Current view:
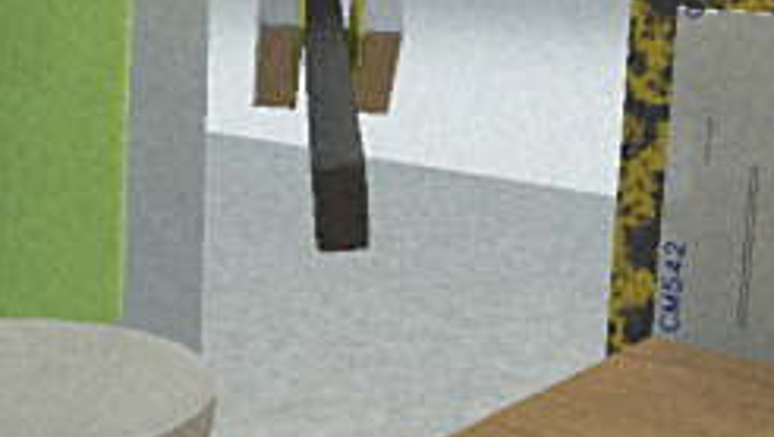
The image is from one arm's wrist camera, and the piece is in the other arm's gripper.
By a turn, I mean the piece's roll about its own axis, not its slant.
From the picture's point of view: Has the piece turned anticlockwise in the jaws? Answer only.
Yes
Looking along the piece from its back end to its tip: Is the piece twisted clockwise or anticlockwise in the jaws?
Clockwise
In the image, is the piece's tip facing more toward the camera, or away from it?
Toward
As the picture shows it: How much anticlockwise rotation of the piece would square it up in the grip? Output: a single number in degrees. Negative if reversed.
-8
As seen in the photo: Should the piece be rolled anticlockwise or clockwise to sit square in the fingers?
Clockwise
